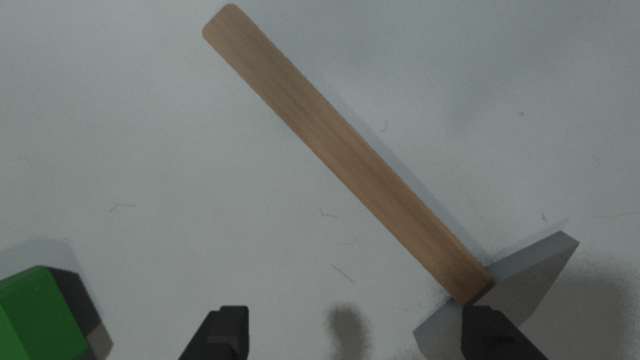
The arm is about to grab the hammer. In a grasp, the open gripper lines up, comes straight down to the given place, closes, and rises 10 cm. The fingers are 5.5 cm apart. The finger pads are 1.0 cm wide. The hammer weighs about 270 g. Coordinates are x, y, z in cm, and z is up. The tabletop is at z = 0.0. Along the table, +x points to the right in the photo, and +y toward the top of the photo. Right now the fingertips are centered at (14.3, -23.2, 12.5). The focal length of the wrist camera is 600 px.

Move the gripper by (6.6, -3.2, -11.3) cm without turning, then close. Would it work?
Yes

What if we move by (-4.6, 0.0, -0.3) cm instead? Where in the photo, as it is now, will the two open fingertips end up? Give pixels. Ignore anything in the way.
(77, 324) and (286, 324)

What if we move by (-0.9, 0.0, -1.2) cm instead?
(222, 312) and (420, 312)

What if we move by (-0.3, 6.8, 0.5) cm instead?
(229, 59) and (466, 60)
